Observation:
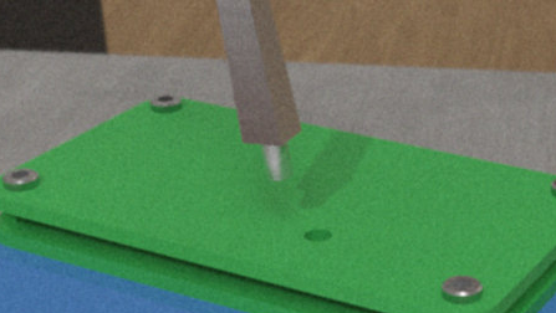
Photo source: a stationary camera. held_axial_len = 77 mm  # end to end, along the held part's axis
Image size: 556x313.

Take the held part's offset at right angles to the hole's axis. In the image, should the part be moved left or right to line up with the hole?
Right

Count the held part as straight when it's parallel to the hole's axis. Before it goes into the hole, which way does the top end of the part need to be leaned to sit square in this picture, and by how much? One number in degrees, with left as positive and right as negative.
-8°

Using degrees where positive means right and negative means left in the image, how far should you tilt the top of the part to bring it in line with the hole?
8°

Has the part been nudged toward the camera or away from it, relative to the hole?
Away from it

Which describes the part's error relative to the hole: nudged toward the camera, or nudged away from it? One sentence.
It's nudged away from the camera.
